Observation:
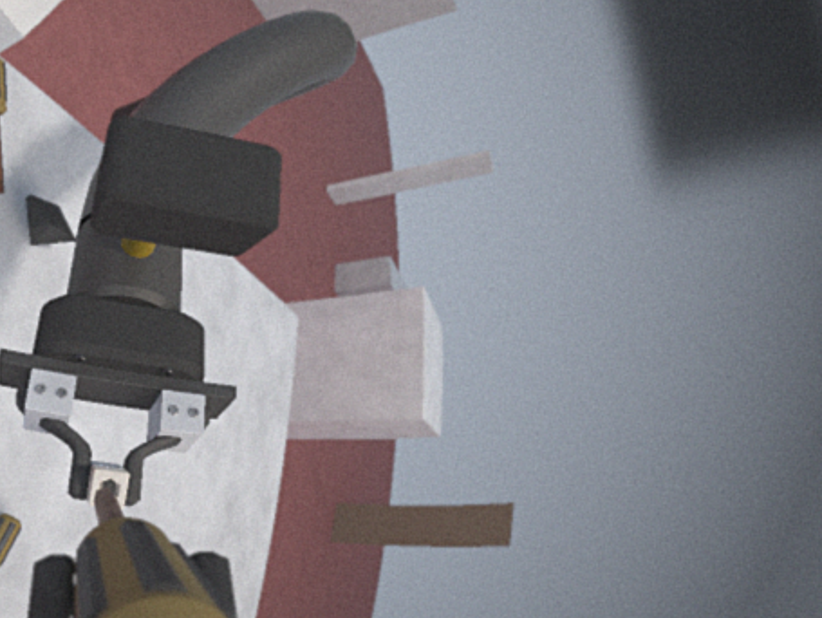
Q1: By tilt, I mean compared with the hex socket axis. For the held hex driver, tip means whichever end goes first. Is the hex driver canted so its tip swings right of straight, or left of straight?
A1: Right

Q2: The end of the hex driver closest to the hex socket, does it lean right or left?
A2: It leans right.

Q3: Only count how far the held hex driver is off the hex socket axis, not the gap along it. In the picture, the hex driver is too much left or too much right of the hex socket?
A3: Too much left

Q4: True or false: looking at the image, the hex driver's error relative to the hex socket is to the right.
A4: False
